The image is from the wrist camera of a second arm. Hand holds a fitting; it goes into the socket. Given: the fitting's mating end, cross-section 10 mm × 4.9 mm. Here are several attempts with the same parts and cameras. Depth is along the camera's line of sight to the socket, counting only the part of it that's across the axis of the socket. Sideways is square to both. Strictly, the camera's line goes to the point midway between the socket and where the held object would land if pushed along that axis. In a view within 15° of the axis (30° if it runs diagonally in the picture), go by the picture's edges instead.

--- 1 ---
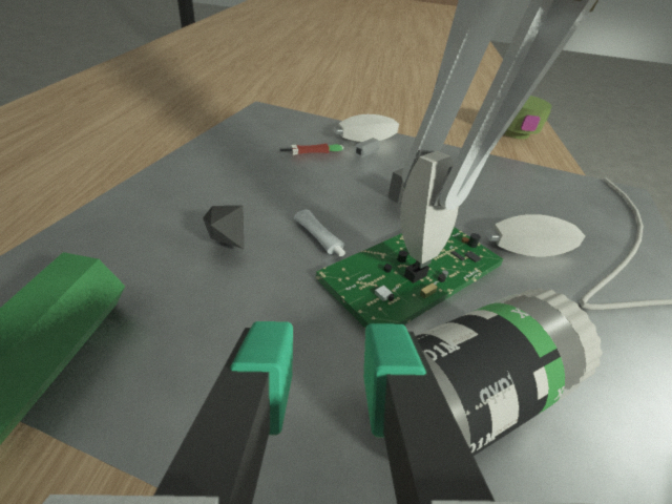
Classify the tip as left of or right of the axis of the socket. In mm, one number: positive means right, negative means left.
2.5
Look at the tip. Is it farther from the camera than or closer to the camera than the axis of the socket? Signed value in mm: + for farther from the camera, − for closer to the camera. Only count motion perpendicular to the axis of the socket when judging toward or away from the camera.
2.4
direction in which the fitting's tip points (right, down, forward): [0.04, 0.81, 0.59]

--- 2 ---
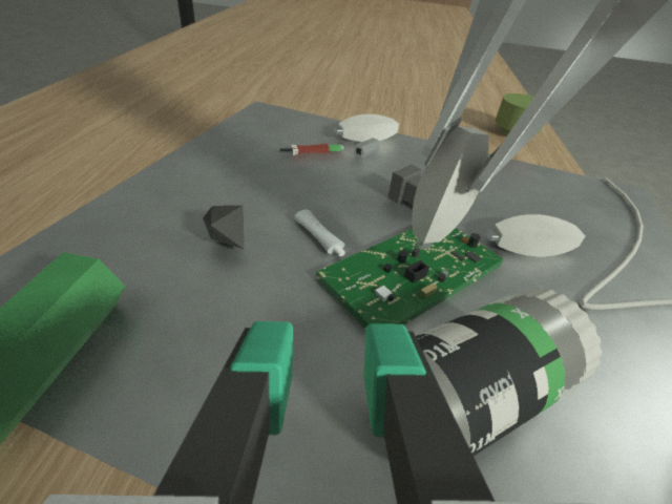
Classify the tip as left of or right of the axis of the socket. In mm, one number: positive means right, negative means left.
-0.8
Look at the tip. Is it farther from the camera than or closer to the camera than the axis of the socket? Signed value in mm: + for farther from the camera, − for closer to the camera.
-1.2
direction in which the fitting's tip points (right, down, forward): [-0.24, 0.82, 0.52]

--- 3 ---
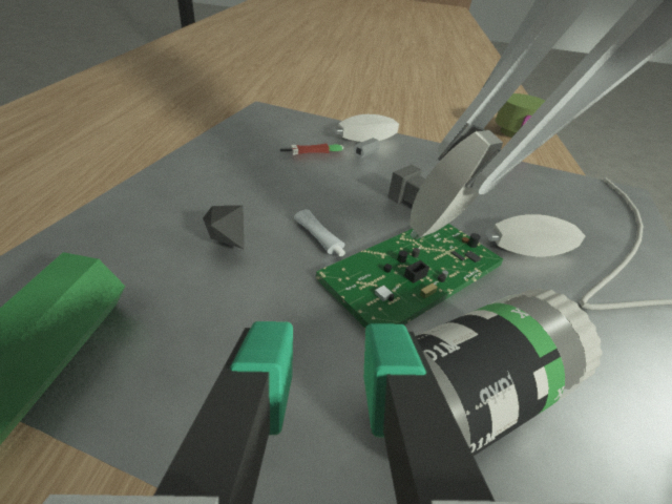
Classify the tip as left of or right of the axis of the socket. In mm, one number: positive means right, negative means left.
-5.8
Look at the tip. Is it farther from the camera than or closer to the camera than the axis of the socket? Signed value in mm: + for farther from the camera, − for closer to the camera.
2.9
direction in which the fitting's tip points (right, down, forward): [-0.34, 0.63, 0.70]

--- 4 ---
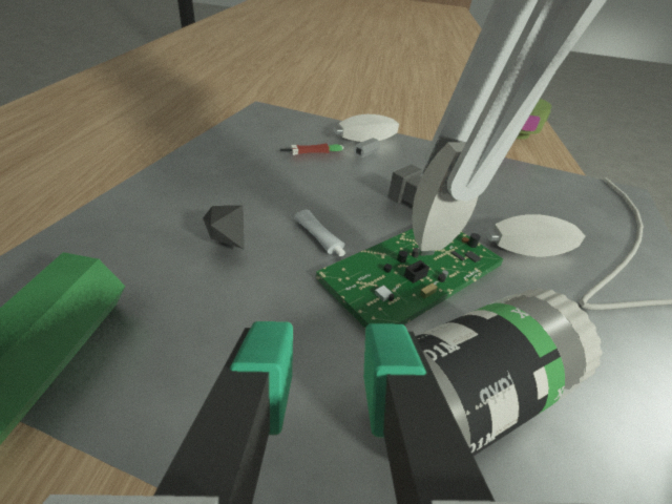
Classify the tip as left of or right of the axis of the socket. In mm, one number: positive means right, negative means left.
1.8
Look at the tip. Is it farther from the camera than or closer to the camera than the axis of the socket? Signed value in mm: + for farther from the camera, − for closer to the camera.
2.9
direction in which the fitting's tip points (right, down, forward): [-0.12, 0.74, 0.66]

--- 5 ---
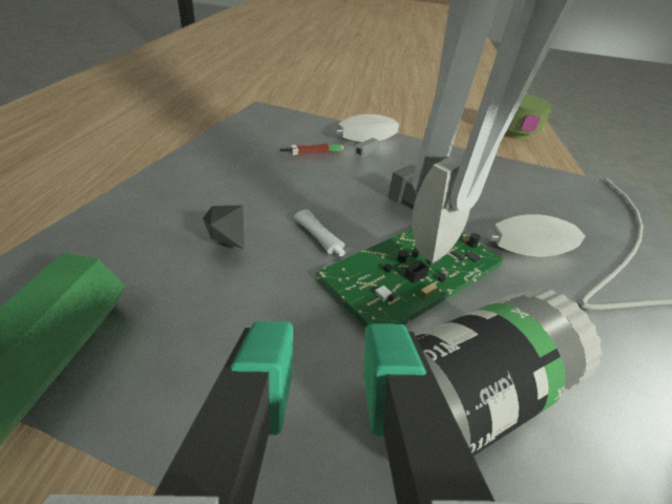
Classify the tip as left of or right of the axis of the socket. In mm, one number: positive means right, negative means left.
7.7
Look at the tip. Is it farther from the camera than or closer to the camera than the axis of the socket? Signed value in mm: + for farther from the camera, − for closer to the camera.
9.5
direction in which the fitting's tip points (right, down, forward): [0.05, 0.72, 0.70]

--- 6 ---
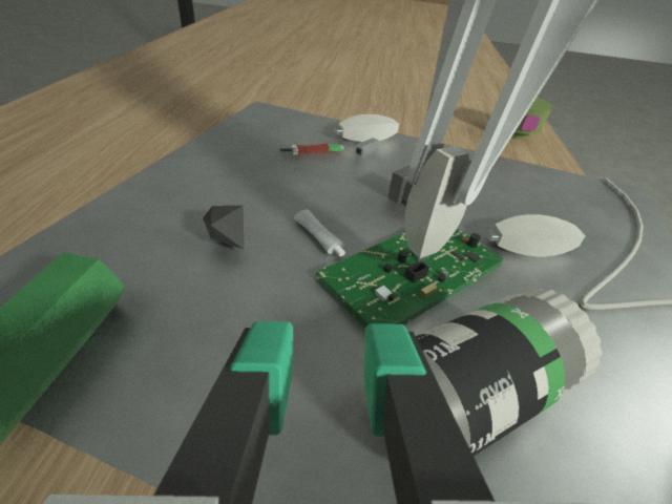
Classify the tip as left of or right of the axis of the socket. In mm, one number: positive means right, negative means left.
0.0
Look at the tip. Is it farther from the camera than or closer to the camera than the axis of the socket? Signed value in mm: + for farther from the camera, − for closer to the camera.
0.0
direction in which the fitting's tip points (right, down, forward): [-0.09, 0.76, 0.64]
